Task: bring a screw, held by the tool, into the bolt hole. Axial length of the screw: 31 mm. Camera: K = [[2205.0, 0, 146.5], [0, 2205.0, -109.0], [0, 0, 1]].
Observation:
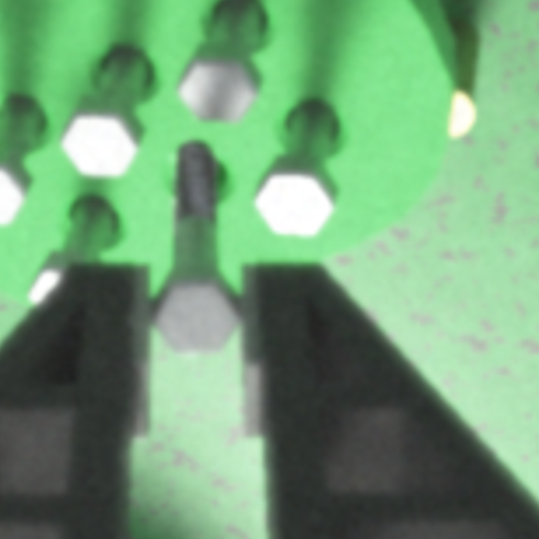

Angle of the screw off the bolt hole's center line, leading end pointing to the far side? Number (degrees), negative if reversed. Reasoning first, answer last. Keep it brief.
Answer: If it were straight, the screw would be seen about 36° from end-on
It's seen about 23° from end-on
Its back end leans 36 - 23 = 13° to the near side, so its leading end points to the far side
=> 13
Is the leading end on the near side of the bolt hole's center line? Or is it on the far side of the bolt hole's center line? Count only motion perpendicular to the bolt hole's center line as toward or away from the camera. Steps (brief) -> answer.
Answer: Leading end at (194, 157), bolt hole at (199, 177)
Gap along the axis ≈ 2.5 mm
Pushed straight in, it lands at (199, 142)
Its miss has a component of 34.1 px to the near side
Scale that way ≈ 8.94 px/mm
Offset = 34.1 / 8.94 = 3.8 mm
=> Near side
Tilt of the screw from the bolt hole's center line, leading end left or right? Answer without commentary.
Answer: Left
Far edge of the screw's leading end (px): (189, 177)
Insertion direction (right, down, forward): [0.20, -0.46, 0.86]
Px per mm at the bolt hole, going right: 11.0
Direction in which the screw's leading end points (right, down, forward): [0.02, -0.28, 0.96]
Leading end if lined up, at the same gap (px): (194, 193)
